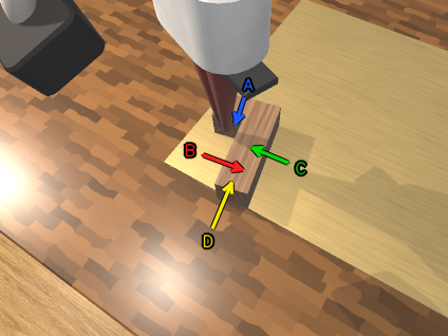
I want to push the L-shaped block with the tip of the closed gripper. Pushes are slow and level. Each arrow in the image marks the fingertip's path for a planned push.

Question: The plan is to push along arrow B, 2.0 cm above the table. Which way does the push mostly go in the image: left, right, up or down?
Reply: right

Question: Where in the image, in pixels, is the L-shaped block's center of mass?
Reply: (245, 143)

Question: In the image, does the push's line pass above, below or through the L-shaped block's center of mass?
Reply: Below it

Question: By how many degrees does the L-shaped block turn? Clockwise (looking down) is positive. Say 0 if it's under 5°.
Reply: -22
